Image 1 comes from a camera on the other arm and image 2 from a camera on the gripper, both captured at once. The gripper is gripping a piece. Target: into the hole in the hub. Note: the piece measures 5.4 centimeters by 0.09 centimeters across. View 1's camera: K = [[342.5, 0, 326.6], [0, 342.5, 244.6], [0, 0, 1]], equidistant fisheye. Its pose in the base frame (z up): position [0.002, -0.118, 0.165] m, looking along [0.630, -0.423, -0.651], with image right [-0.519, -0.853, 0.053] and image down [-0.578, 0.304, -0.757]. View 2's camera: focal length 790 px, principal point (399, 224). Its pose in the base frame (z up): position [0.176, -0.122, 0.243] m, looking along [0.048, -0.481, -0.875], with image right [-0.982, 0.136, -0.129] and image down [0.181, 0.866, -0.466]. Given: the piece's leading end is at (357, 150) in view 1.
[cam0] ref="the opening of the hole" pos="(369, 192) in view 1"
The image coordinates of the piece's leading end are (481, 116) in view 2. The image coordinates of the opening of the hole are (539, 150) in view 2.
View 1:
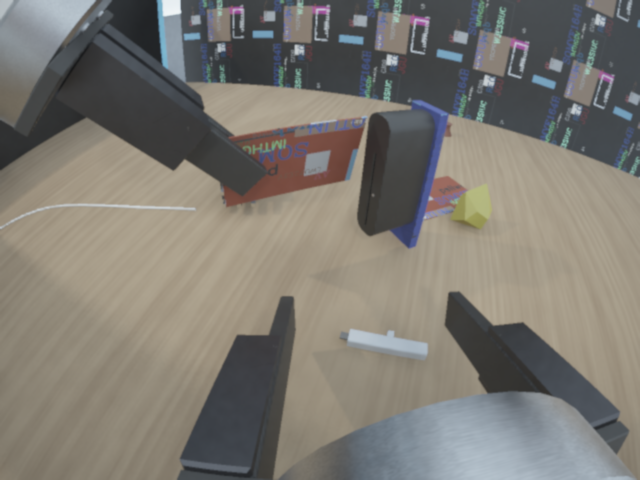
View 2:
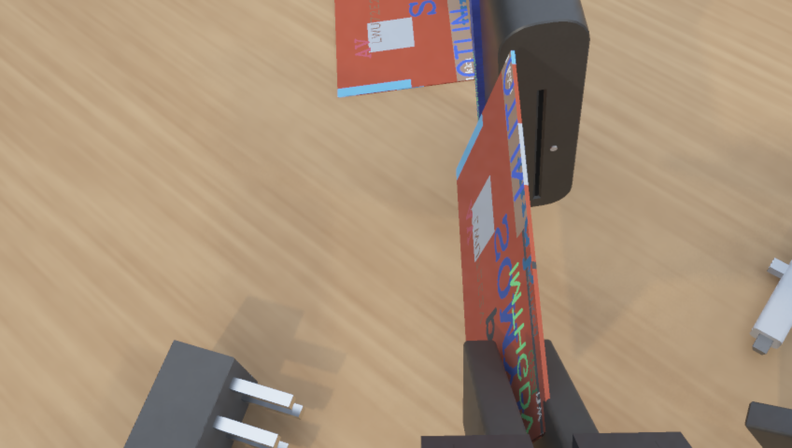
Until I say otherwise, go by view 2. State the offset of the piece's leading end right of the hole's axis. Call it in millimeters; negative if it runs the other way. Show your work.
Tip at (481, 116), hole at (539, 150)
Gap along the axis ≈ 1.6 mm
Pushed straight in, it lands at (480, 111)
Its miss has a component of 49.4 px left
Scale that way ≈ 3.74 px/mm
Offset = 49.4 / 3.74 = 13.2 mm
So: -13.2
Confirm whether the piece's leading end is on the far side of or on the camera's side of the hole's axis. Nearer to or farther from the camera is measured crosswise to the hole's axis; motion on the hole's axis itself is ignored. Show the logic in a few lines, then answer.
View 2: tip at (481, 116), hole at (539, 150)
View 1: tip at (357, 150), hole at (369, 192)
Let g be the gap along the axis, d the offset away from view 2's camera, and s the offset to the right in view 2
s ≈ -13.2 mm
In view 2 it looks -11.8 mm out along the axis: 0.85 g + 0.53 d + 0.02 s = -11.8
In view 1 it looks -27.5 mm across the axis (down is positive): 0.85 d + 0.53 s = -27.5
Solving: g = 1.5 mm, d = -24.1 mm
So: Camera's side
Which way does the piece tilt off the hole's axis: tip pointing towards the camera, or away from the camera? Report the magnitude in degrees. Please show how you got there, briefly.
If it were straight, the piece would be seen about 55° from end-on
It's seen about 56° from end-on
Its rear end leans 56 - 55 = 1° away from the camera, so its tip points towards the camera
So: Towards, 1°
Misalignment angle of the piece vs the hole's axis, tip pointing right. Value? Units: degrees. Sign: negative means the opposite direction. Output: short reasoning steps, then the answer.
Tip at (481, 116)
50 mm back along its center line: (495, 297)
If it were straight, that would be at (513, 293)
The difference has a component of 18.8 px left
At about 4.39 px/mm, that's 18.8 / 4.39 = 4.3 mm
Its rear end leans asin(4.3 / 50) = 5° that way, so its tip points right
So: 5
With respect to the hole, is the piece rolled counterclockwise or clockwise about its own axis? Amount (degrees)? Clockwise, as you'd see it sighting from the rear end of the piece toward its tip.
Clockwise, 17°
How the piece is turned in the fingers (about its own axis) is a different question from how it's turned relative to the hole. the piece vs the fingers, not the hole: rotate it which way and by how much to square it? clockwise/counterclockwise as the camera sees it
counterclockwise, 10°
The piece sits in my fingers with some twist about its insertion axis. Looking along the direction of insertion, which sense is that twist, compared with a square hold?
Clockwise
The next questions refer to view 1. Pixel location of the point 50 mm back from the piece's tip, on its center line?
(282, 163)
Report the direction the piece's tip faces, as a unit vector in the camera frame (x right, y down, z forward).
[0.91, -0.25, 0.32]
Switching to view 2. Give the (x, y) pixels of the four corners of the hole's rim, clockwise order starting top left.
(539, 94), (544, 93), (539, 195), (534, 196)
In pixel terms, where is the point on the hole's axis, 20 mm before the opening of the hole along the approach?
(552, 211)
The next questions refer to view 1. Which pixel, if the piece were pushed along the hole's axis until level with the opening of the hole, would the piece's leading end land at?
(359, 150)
